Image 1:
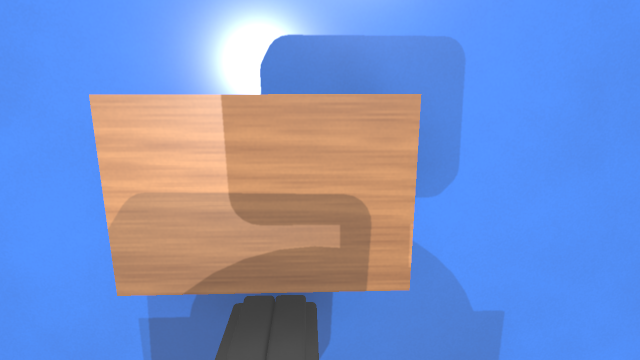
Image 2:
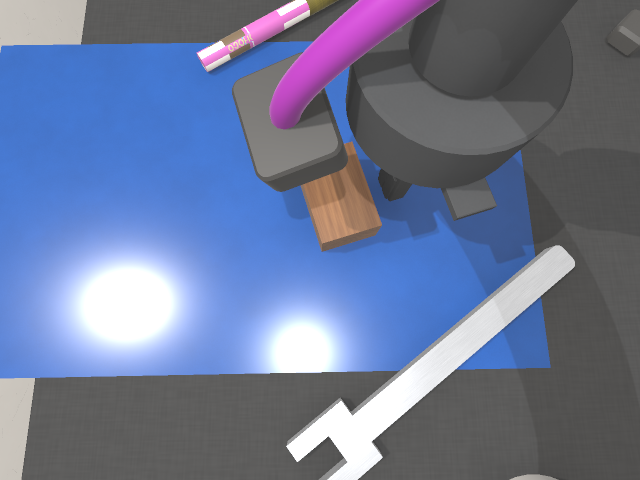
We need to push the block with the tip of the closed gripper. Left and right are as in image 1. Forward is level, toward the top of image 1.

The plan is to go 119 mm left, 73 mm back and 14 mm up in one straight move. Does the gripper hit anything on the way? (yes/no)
no
